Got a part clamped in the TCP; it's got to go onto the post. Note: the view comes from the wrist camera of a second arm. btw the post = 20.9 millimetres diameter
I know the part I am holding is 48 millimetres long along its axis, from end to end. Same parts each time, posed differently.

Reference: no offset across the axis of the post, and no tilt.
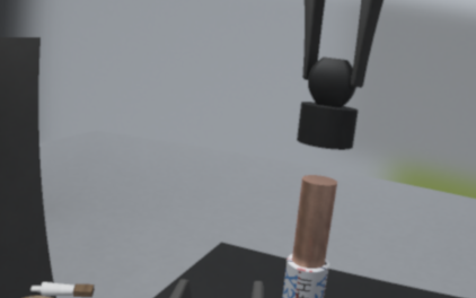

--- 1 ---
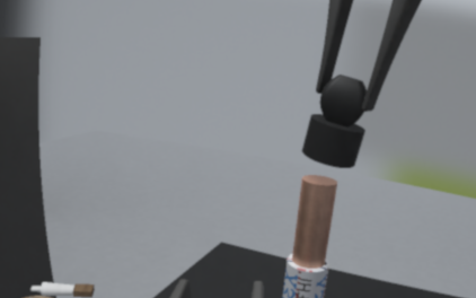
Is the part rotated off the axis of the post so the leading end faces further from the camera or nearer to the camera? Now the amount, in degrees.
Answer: Further, 4°

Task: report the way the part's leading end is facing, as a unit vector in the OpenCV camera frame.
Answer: [-0.23, 0.88, 0.40]

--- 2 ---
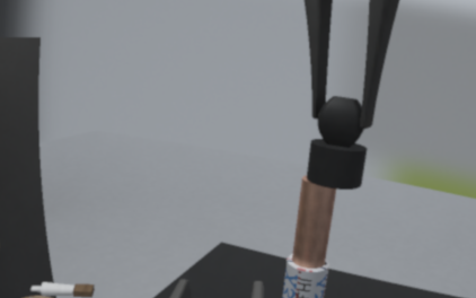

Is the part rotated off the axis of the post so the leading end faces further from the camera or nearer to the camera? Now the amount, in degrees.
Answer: 0°

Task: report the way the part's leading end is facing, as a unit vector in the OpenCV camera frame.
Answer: [-0.10, 0.94, 0.33]

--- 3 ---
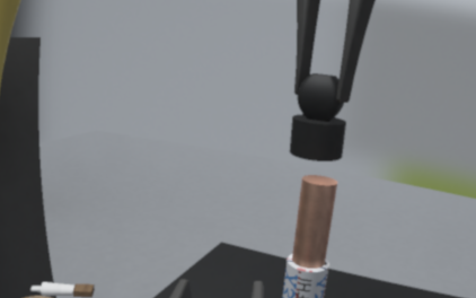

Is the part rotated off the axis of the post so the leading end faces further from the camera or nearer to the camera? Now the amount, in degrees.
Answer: Further, 3°

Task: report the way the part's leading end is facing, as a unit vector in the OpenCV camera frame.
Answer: [-0.08, 0.92, 0.38]
